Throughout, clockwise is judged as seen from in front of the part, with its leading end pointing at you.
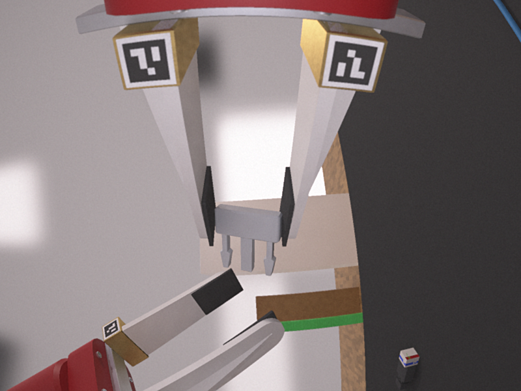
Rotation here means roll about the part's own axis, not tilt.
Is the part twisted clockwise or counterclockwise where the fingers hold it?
counterclockwise
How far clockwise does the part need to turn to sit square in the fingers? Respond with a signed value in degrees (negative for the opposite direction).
+18
